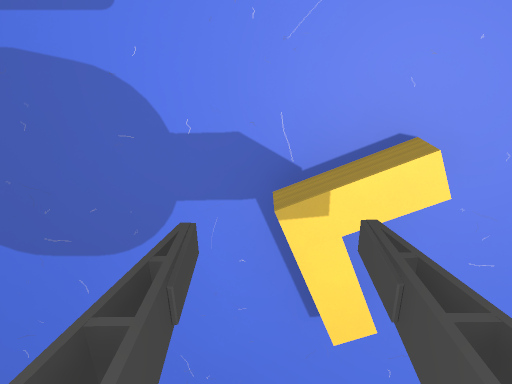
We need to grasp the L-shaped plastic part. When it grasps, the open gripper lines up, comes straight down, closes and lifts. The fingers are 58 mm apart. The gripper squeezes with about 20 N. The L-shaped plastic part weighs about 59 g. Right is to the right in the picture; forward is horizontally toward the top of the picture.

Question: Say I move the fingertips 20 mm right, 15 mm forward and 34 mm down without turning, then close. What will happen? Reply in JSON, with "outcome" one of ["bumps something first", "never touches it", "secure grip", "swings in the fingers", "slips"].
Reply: {"outcome": "bumps something first"}

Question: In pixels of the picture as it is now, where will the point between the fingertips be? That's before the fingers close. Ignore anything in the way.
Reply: (320, 167)
